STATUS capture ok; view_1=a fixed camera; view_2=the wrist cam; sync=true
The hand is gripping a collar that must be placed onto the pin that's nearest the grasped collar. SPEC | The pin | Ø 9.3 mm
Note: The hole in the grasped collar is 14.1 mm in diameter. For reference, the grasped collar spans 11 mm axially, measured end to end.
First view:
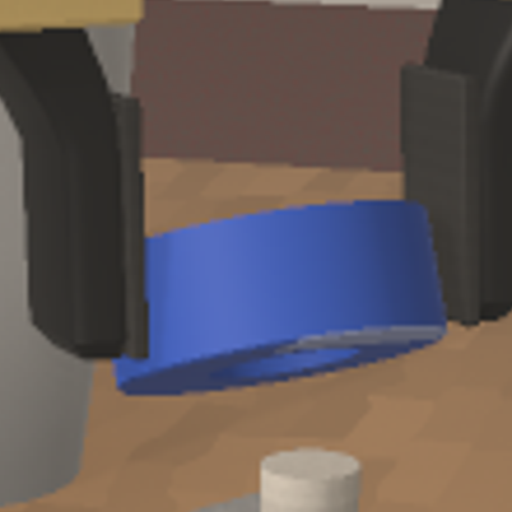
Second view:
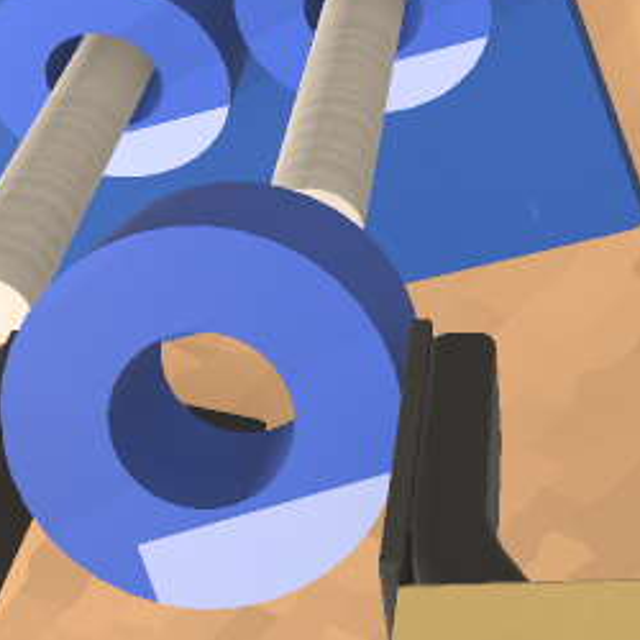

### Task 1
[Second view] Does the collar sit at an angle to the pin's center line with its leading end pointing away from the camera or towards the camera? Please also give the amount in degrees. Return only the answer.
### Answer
Away, 23 degrees
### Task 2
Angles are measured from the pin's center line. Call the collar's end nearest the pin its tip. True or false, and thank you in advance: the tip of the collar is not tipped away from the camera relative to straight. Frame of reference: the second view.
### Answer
False
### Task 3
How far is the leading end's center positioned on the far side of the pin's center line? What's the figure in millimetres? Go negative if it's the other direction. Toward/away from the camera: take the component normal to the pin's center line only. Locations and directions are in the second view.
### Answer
+5.0
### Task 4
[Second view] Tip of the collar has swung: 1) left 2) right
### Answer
2
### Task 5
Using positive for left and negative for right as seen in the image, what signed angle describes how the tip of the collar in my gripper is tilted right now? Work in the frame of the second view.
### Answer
-8°
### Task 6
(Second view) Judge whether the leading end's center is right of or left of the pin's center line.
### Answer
Left
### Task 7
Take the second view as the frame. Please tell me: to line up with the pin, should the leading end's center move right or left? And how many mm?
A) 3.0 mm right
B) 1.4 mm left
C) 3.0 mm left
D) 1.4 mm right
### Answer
A
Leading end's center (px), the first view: (283, 363)
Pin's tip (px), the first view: (310, 464)
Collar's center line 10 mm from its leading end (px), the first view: (264, 255)
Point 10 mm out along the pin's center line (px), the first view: (311, 360)
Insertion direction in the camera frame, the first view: [-0.02, 0.94, 0.34]
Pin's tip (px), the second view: (312, 227)
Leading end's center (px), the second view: (243, 354)
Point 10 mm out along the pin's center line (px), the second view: (292, 310)
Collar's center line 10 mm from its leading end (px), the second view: (207, 411)
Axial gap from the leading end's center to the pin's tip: 11.1 mm
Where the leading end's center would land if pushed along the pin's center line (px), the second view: (269, 259)
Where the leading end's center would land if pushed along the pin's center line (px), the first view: (282, 481)
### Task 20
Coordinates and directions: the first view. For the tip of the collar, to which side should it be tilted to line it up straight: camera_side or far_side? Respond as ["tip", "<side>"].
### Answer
["tip", "far_side"]
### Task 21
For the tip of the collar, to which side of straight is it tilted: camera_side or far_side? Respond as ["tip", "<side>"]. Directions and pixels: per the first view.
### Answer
["tip", "camera_side"]
